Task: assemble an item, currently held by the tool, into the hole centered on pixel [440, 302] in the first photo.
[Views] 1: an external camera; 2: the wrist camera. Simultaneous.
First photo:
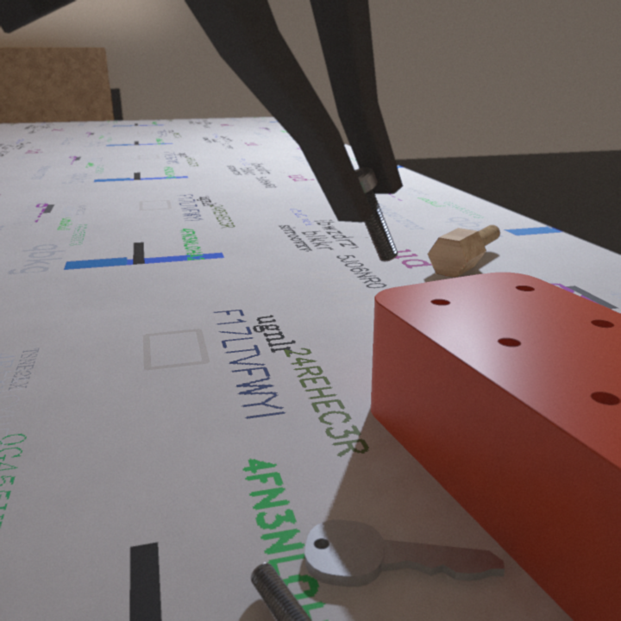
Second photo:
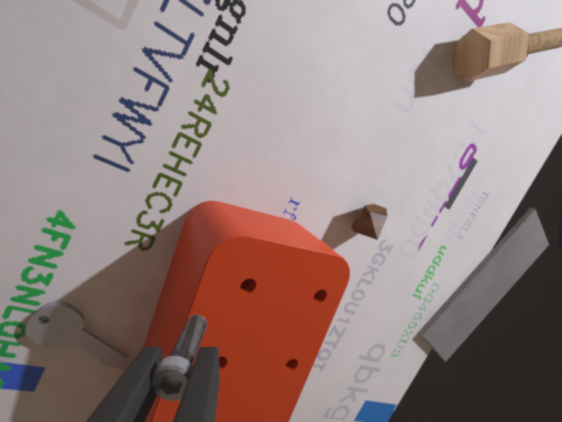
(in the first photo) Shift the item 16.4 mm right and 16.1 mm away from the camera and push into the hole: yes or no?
No. Tilt the item's tail end 21 deg right and 15 deg away from the camera, pivoting on its tip. Then make that move, and guide it straight in.
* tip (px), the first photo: (388,256)
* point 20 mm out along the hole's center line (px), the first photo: (445,241)
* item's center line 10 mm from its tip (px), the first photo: (377,227)
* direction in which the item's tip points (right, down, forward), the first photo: [0.39, 0.77, 0.50]
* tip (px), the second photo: (197,323)
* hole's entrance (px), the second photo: (248,286)
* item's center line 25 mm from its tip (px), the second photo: (173,379)
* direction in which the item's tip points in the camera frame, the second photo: [0.00, -0.20, 0.98]
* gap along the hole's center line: 19.3 mm
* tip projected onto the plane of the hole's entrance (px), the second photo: (185,290)
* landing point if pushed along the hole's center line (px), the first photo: (386,317)
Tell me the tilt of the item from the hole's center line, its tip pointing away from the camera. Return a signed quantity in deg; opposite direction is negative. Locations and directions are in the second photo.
17
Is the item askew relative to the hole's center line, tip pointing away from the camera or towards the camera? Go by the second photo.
away
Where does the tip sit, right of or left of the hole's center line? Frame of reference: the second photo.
left
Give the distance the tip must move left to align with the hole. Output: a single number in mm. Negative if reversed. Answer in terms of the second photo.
-19.9
